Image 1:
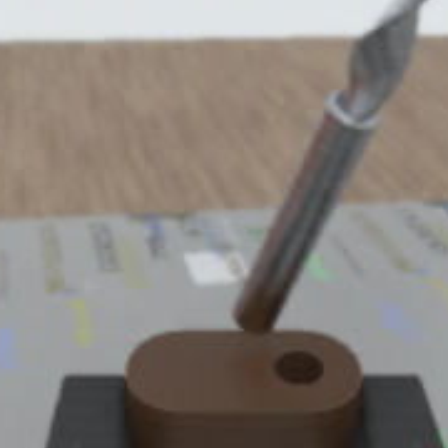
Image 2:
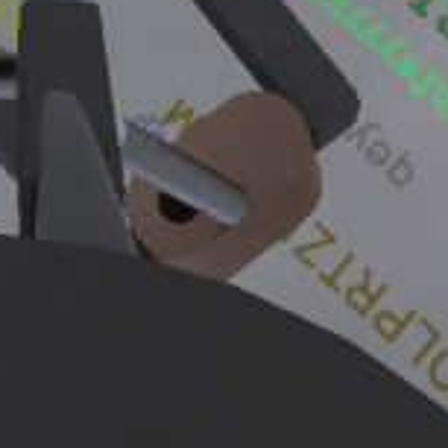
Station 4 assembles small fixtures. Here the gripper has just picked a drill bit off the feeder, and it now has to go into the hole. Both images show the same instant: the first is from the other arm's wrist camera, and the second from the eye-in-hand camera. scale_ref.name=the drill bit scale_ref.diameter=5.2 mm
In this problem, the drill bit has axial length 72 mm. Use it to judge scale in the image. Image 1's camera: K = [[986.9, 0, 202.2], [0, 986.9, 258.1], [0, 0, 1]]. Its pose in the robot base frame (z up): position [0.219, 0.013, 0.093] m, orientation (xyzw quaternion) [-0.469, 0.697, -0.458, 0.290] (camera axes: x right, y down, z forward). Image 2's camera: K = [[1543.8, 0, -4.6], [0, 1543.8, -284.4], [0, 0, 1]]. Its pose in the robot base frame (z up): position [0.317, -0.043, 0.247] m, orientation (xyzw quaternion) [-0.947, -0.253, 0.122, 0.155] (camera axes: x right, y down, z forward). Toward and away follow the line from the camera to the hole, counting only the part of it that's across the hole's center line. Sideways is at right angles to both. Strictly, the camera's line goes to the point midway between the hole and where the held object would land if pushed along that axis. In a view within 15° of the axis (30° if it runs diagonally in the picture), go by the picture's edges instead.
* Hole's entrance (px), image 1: (299, 367)
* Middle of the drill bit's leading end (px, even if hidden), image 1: (252, 318)
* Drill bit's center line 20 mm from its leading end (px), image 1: (310, 199)
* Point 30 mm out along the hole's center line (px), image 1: (317, 134)
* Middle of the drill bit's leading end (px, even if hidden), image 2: (232, 204)
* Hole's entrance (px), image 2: (179, 201)
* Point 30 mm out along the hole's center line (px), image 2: (138, 133)
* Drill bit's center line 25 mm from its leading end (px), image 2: (136, 150)
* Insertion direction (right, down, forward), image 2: [0.25, 0.52, 0.82]
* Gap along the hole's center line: 3 mm
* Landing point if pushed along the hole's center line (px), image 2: (235, 210)
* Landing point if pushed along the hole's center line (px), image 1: (251, 337)

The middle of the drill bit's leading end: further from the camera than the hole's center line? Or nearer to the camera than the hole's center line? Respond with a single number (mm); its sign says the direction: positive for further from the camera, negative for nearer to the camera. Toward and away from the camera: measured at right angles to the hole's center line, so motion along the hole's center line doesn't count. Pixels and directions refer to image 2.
-4

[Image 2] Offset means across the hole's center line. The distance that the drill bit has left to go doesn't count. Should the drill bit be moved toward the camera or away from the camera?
away from the camera

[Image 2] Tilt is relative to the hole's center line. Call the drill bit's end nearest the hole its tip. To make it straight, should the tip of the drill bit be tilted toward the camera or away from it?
The tip should be tilted 9° away from the camera.

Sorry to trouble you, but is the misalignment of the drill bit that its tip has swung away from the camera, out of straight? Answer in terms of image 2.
No

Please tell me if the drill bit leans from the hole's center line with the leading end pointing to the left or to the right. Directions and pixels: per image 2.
Right

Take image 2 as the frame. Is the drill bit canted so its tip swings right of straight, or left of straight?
Right

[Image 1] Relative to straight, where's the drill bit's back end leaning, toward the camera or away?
It's leaning toward the camera.

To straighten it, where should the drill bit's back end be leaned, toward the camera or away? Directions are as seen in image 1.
It should be leaned away from the camera.

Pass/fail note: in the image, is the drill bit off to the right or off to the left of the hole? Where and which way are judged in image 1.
Off to the left

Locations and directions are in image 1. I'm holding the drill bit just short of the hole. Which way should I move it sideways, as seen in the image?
Right.
